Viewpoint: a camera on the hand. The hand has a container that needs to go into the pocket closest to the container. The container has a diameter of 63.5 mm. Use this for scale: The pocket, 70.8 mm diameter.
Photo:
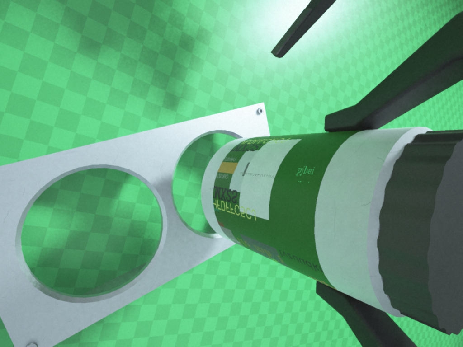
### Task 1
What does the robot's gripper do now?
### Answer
It's lined up and straight, so push it straight in.
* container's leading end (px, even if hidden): [244, 189]
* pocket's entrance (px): [222, 184]
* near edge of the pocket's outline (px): [175, 175]
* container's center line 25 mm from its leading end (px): [272, 194]
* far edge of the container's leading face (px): [278, 195]
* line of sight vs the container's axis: 38°
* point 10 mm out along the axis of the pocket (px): [230, 185]
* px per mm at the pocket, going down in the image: 1.5
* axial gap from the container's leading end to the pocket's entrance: 25.1 mm
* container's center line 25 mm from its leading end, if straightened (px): [272, 194]
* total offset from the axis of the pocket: 0.9 mm
